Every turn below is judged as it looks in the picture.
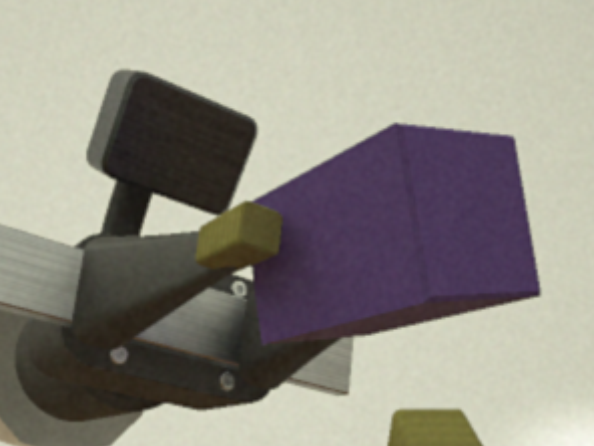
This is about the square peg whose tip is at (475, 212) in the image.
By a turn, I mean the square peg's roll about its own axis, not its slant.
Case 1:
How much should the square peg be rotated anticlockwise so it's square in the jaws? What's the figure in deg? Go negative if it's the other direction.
-17
